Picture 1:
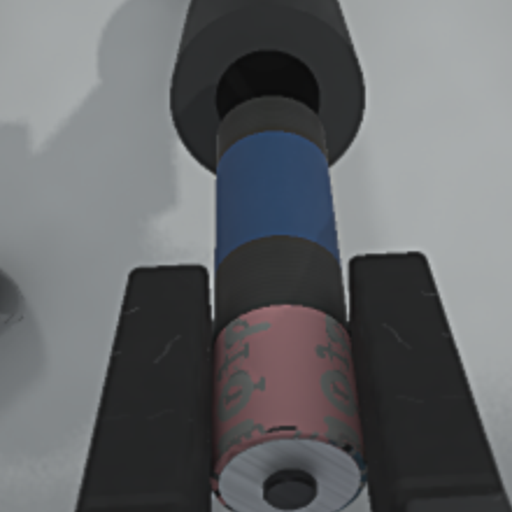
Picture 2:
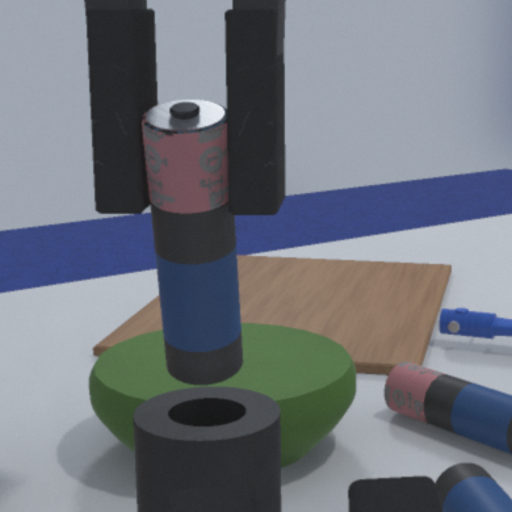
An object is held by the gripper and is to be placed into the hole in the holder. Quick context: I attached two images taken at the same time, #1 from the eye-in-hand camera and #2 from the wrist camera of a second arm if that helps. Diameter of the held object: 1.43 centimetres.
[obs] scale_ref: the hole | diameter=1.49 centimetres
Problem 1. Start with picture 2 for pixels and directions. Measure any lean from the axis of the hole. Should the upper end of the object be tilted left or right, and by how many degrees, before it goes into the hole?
Right, 2.5 degrees
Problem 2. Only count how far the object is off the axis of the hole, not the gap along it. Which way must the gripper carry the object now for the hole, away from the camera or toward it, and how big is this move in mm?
Away from the camera, 1.7 mm.
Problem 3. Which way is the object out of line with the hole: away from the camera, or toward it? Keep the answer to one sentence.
It is out of line toward the camera.
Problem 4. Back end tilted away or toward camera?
toward
